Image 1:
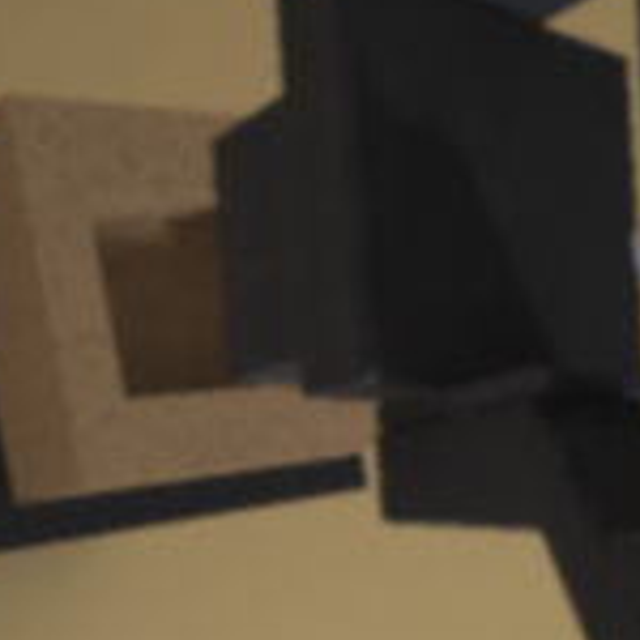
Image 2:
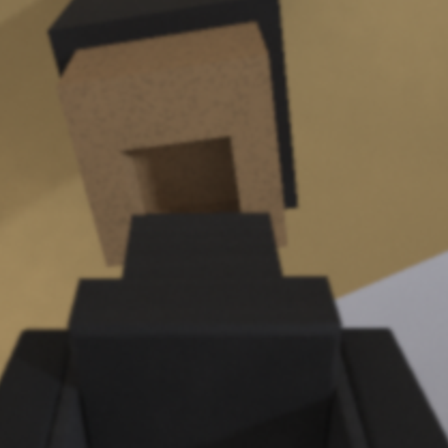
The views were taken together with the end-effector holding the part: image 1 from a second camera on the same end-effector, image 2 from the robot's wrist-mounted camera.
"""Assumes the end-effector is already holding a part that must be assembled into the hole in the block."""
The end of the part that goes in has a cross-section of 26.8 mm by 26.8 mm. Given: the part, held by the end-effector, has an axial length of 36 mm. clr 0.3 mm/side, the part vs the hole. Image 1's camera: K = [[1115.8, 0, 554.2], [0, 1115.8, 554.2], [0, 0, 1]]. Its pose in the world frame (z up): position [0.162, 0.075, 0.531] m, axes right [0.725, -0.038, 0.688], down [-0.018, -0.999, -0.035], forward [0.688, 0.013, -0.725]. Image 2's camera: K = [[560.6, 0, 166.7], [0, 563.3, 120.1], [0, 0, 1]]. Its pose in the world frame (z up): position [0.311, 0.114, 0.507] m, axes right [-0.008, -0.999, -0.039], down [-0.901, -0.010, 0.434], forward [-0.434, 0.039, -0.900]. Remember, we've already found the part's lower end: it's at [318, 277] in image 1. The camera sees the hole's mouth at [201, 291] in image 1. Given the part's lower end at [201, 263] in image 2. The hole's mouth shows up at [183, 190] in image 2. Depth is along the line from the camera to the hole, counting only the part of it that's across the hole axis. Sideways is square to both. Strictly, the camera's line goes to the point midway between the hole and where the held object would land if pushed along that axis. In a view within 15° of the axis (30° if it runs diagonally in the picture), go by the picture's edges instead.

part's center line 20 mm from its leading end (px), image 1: [418, 237]
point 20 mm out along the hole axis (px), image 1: [275, 258]
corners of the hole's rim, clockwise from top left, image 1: [83, 187], [271, 194], [305, 382], [125, 399]
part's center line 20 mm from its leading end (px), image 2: [203, 340]
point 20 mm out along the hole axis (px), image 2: [182, 240]
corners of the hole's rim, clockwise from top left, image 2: [119, 151], [230, 135], [243, 228], [141, 240]
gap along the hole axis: 29 mm
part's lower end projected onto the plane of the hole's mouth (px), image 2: [199, 188]
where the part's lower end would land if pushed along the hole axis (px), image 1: [208, 321]
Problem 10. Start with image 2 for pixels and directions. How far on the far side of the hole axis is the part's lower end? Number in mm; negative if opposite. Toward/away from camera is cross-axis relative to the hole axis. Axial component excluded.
-1
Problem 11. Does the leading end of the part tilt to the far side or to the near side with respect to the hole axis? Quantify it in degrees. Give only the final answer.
0 deg
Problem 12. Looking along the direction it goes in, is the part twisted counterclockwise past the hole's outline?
No.
